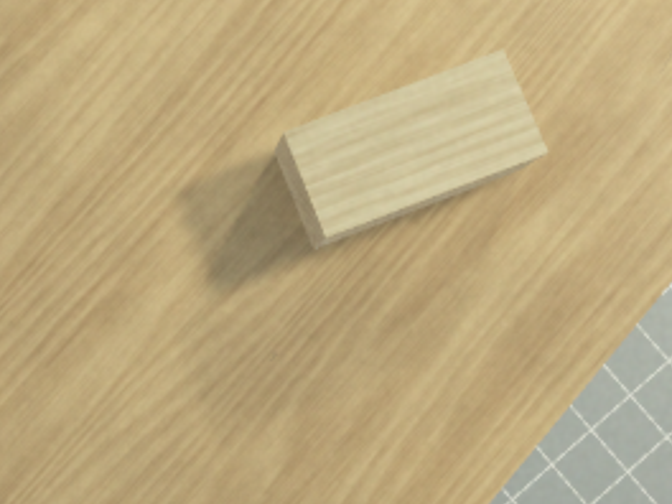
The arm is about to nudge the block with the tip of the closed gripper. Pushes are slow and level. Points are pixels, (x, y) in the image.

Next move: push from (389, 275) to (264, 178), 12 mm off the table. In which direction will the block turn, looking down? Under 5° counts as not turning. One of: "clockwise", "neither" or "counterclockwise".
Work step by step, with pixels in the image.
In the image, it goes mostly left.
The center of mass is at (406, 151). Projected to the push's height, it's at (403, 154).
The push's line passes below the center of mass.
Pushing left, below the center of mass, turns it clockwise.
Answer: clockwise
